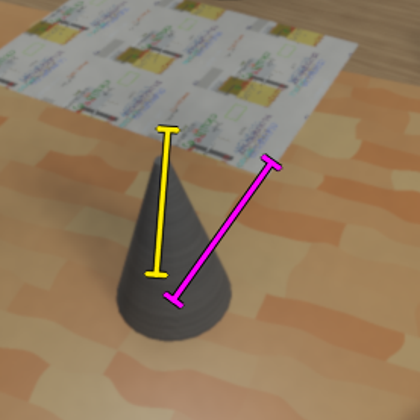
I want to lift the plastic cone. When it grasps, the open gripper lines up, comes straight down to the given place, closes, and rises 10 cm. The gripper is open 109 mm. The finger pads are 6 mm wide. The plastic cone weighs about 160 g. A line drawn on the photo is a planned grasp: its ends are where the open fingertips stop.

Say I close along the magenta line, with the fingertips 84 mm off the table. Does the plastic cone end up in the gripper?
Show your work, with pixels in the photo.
Open fingertips: [173, 299] and [271, 162]
Way in: clear.
Between the pads: nothing. They close 24 mm to the side of it.
Answer: No
